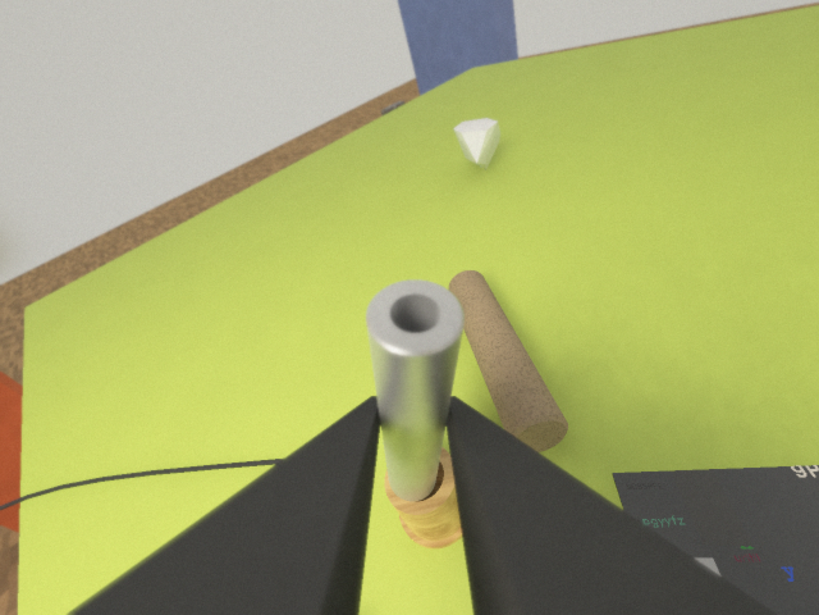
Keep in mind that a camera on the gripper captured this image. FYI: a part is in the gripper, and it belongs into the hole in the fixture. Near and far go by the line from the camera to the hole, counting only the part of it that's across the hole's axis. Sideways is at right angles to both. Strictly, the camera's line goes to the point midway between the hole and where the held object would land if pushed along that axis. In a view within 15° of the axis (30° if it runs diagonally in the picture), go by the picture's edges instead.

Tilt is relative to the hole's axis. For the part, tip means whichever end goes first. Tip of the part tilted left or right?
Left
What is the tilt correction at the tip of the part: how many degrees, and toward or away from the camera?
17° toward the camera
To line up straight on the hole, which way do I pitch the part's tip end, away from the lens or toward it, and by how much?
Toward the lens, 17°
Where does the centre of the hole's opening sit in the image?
(419, 475)
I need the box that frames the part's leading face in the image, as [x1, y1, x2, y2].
[388, 450, 436, 501]
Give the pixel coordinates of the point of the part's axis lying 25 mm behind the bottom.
(412, 451)
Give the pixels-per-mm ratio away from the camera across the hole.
2.4
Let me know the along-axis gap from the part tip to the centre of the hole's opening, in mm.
3.2 mm
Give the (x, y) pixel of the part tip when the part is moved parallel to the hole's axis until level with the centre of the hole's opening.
(414, 479)
